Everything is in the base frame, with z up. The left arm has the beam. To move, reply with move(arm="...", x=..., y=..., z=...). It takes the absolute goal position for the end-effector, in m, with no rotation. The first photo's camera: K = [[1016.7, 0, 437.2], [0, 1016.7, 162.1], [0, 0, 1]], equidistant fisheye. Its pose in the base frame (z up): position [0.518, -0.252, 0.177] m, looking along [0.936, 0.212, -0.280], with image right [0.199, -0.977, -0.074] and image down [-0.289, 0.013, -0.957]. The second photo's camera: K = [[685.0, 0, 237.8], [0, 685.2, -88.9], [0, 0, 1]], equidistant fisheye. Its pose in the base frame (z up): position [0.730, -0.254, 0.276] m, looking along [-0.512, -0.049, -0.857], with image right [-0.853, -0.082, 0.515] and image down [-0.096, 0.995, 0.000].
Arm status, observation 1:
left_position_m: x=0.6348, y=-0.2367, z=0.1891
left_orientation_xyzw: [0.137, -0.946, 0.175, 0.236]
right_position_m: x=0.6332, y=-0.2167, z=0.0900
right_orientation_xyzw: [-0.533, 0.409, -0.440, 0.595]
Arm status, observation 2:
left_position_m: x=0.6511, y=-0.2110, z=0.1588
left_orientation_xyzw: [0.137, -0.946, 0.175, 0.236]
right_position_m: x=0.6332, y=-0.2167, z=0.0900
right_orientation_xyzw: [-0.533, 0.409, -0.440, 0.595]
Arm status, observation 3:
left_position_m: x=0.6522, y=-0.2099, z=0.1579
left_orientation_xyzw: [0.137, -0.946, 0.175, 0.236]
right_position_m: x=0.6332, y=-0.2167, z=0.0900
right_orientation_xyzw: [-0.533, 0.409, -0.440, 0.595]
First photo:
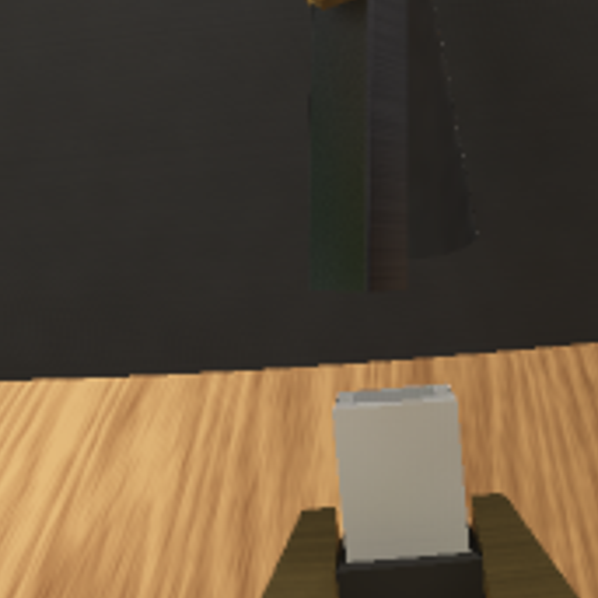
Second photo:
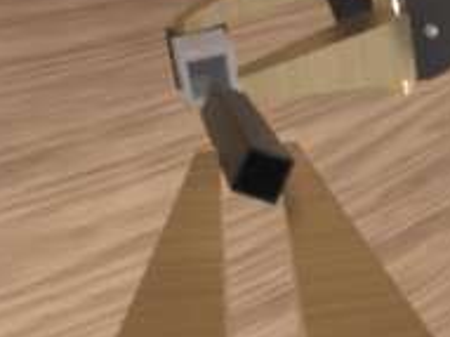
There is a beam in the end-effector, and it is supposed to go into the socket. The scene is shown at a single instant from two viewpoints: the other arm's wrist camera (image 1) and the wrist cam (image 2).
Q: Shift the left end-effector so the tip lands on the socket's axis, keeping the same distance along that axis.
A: move(arm="left", x=0.6542, y=-0.2130, z=0.1574)

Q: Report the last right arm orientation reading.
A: [-0.533, 0.409, -0.440, 0.595]

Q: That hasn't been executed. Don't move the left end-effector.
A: move(arm="left", x=0.6522, y=-0.2099, z=0.1579)
